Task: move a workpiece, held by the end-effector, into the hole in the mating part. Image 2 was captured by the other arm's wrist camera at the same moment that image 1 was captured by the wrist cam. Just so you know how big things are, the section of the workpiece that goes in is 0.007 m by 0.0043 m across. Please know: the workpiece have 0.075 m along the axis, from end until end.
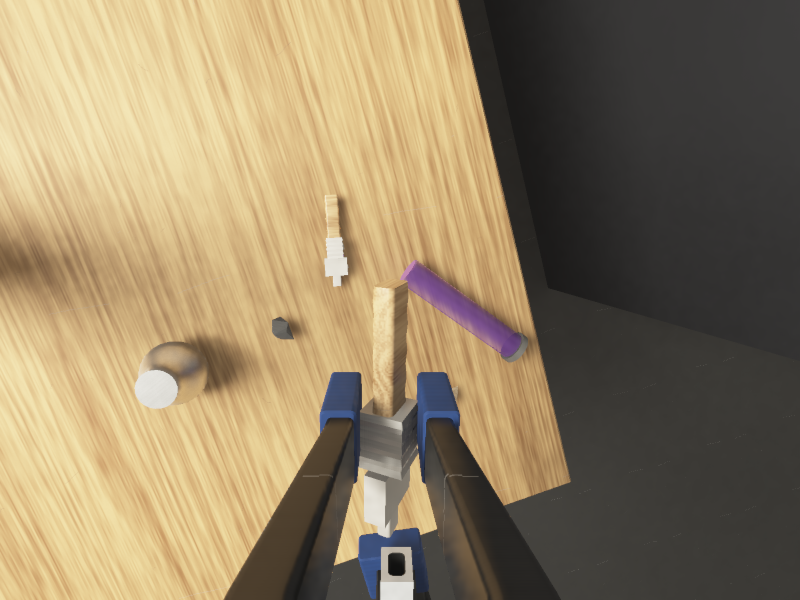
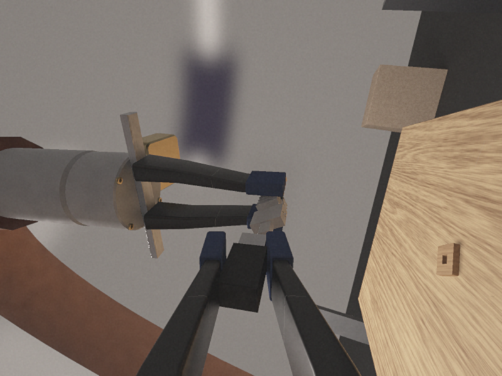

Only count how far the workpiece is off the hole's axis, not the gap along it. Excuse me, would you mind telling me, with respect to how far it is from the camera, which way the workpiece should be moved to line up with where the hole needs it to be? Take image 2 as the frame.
Nearer the camera
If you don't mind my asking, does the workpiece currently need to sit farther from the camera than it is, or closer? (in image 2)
closer
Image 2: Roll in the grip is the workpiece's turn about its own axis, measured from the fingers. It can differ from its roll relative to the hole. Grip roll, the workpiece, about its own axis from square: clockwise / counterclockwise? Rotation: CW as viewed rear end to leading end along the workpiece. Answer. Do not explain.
Clockwise
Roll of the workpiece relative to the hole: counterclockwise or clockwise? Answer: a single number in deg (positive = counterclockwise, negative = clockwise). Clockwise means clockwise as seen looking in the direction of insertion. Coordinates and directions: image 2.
-24
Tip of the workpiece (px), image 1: [387, 528]
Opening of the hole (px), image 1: [396, 563]
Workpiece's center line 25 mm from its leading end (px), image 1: [388, 455]
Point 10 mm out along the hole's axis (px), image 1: [396, 536]
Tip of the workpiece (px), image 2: [264, 235]
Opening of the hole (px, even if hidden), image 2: [254, 241]
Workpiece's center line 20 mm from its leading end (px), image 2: [269, 215]
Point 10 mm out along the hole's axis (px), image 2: [258, 230]
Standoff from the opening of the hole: 9.8 mm
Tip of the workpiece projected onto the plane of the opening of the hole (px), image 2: [261, 246]
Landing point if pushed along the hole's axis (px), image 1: [387, 555]
